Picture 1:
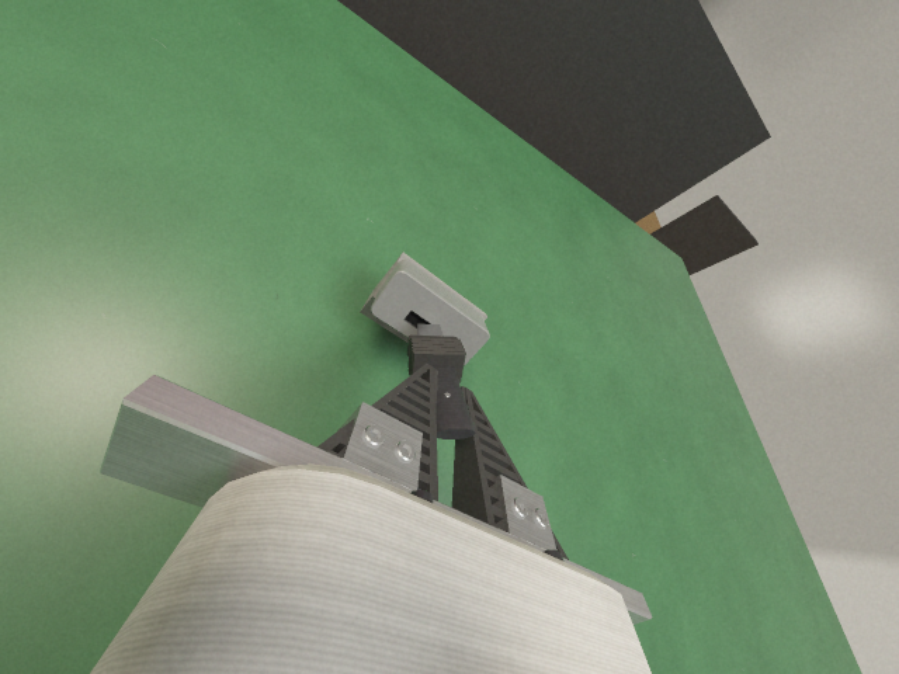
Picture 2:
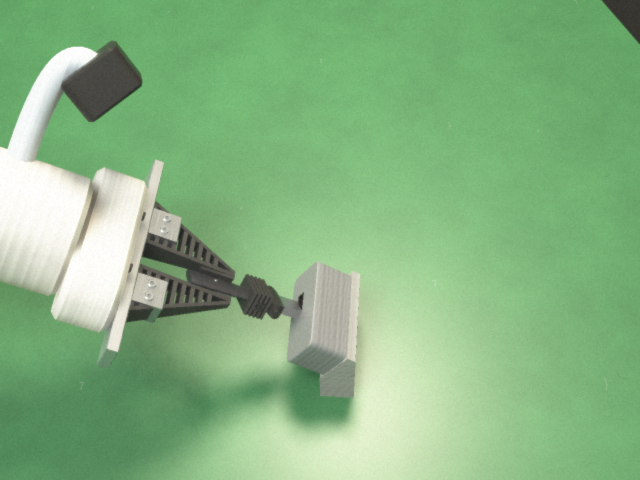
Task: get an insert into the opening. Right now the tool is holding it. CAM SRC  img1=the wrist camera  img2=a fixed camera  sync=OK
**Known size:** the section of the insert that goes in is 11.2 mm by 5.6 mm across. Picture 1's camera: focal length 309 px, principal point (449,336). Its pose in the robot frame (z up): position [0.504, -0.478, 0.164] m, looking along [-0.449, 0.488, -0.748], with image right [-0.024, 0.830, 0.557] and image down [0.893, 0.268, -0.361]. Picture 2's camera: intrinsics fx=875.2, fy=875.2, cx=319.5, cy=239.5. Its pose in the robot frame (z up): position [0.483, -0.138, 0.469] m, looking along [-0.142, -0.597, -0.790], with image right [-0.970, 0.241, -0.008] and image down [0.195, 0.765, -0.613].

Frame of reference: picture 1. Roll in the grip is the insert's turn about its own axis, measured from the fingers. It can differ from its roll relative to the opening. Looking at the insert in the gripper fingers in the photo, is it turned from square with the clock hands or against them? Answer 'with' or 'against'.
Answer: against
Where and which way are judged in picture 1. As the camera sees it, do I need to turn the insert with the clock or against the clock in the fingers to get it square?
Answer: with
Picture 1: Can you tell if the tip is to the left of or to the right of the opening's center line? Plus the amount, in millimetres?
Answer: right, 5 mm
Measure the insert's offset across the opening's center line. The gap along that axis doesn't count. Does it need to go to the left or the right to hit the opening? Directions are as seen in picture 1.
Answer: left
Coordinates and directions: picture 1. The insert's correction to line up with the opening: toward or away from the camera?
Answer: Toward
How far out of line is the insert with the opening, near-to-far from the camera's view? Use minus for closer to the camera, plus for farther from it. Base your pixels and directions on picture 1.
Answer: +3 mm
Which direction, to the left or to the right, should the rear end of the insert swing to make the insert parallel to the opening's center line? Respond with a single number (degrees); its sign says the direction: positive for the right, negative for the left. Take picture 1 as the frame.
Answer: -7
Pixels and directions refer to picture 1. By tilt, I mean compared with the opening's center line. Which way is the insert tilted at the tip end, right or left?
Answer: Left
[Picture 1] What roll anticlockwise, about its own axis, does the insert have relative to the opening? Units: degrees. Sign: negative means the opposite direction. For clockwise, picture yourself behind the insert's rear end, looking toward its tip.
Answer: +31
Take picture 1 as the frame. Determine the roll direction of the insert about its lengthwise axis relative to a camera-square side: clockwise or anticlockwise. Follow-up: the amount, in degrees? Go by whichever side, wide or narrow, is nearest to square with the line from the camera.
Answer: clockwise, 19°
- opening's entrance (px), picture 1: (417,321)
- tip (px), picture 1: (427,328)
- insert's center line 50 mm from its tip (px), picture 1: (444,392)
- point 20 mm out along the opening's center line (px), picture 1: (416,340)
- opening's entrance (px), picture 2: (300,303)
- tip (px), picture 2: (297,310)
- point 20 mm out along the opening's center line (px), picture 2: (270,291)
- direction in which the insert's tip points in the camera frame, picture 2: [0.83, 0.30, 0.48]
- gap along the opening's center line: 2 mm
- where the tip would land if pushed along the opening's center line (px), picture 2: (299,311)
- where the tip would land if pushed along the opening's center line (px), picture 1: (427,327)
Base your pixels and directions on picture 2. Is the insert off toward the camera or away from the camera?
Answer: toward the camera
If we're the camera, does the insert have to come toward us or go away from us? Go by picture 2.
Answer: away from us
